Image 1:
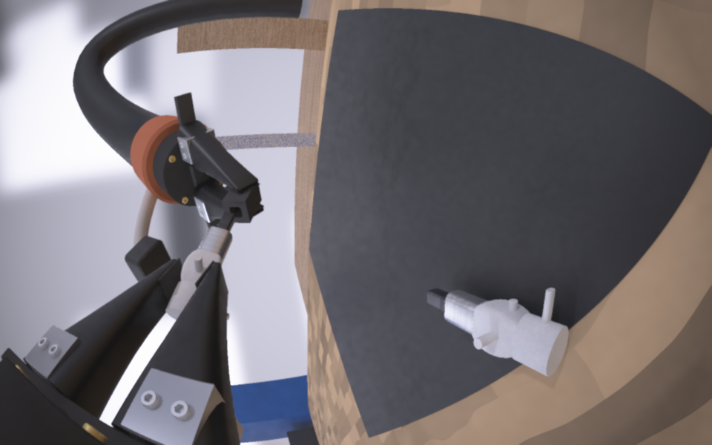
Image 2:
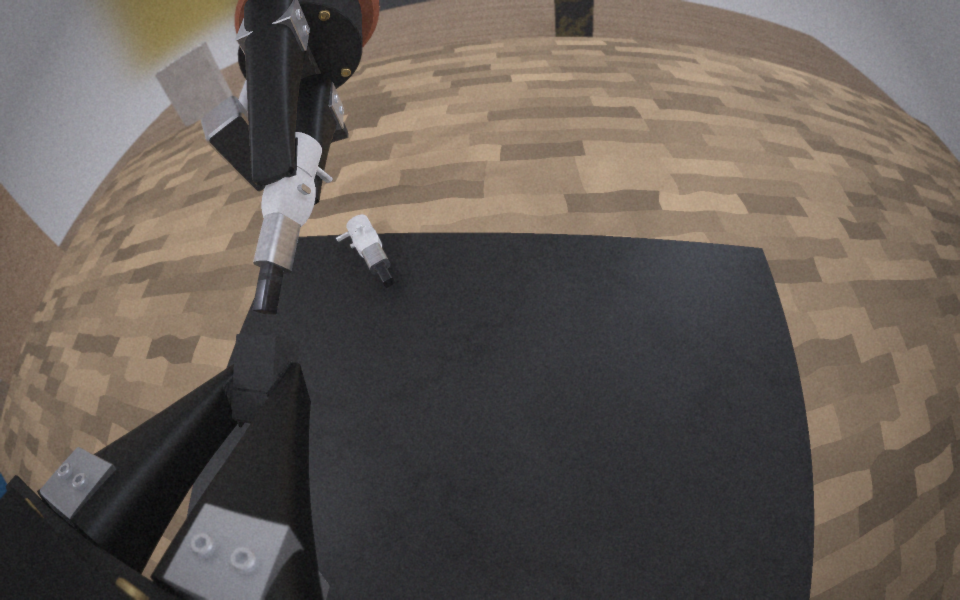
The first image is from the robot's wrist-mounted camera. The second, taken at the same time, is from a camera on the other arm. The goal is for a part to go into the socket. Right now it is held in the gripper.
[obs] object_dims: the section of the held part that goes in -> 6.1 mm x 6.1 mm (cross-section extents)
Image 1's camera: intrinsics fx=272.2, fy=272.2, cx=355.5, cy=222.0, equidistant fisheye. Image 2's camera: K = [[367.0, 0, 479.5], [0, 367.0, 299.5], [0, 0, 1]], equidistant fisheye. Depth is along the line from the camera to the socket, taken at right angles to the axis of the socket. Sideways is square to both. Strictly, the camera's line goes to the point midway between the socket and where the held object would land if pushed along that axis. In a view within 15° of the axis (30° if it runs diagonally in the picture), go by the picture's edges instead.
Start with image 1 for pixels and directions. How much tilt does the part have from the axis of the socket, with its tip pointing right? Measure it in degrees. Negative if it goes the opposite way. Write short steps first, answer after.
Tip at (229, 217)
30 mm back along its center line: (208, 260)
If it were straight, that would be at (206, 258)
The difference has a component of 2.7 px right
At about 2.31 px/mm, that's 2.7 / 2.31 = 1.2 mm
Its back end leans asin(1.2 / 30) = 2° that way, so its tip points left
=> -2
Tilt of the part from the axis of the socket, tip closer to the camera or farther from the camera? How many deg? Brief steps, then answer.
If it were straight, the part would be seen about 43° from end-on
It's seen about 44° from end-on
Its back end leans 44 - 43 = 1° farther from the camera, so its tip points closer to the camera
=> 1 degree closer
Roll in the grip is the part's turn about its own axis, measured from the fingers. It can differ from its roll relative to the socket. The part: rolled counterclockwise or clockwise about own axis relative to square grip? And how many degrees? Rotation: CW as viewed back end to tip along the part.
18 degrees clockwise
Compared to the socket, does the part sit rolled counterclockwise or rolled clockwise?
Clockwise
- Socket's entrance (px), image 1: (235, 212)
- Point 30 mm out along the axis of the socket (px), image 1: (214, 250)
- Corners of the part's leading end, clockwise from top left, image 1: (224, 211), (235, 213), (234, 223), (224, 220)
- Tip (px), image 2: (264, 312)
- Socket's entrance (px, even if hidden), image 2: (268, 338)
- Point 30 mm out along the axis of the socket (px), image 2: (281, 239)
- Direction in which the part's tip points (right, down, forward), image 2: [-0.04, 0.97, -0.25]
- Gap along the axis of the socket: 7.5 mm
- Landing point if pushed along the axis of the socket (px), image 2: (261, 338)
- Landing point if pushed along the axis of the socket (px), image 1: (234, 208)
